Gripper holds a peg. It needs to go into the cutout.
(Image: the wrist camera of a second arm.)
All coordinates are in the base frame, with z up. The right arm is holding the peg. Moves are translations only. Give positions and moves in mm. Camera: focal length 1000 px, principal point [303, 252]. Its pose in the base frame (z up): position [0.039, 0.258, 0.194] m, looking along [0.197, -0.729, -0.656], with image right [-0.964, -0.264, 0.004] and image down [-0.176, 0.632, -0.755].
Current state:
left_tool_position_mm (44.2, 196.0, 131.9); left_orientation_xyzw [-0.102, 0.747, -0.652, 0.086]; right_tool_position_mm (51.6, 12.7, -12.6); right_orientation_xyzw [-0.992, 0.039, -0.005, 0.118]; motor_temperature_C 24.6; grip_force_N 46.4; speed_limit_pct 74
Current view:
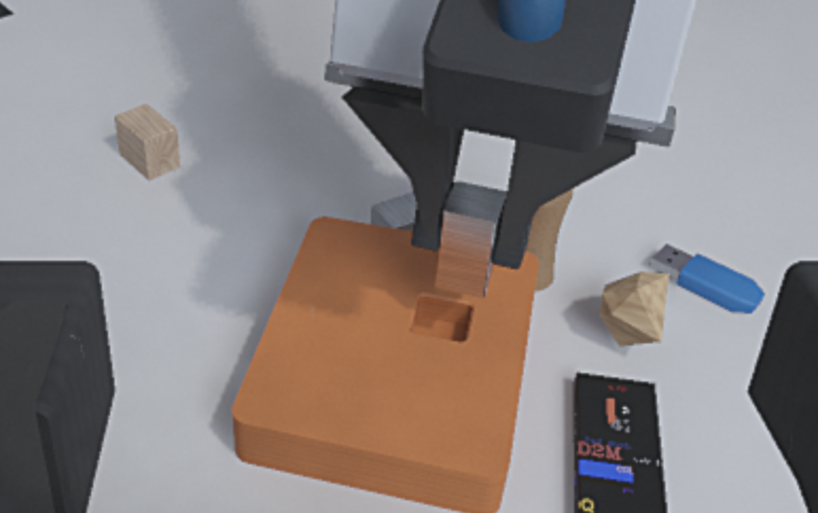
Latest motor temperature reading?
24.6 C
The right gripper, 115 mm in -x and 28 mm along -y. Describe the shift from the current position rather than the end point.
(-115.0, -28.0, 0.0)
